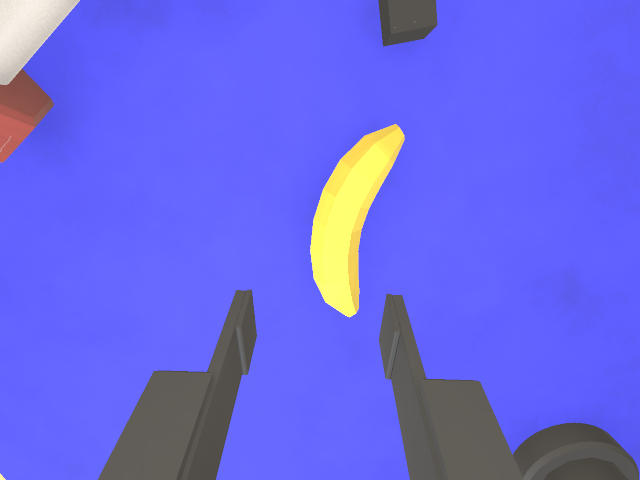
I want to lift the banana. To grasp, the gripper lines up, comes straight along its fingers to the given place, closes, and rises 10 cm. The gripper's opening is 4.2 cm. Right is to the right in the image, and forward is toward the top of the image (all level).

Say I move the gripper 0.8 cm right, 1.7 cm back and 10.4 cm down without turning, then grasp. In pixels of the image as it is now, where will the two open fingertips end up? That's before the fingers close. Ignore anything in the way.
(300, 256) and (365, 258)

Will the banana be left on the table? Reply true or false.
false

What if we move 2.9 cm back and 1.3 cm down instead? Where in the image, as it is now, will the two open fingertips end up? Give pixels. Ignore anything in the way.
(265, 363) and (372, 366)

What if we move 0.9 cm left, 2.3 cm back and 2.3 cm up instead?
(210, 426) and (359, 431)

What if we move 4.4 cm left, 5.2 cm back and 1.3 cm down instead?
(161, 409) and (262, 412)

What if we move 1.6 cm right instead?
(301, 313) and (429, 317)

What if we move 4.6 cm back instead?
(261, 424) and (375, 427)

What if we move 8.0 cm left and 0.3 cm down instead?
(24, 306) and (147, 310)

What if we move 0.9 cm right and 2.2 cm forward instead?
(280, 251) and (415, 255)
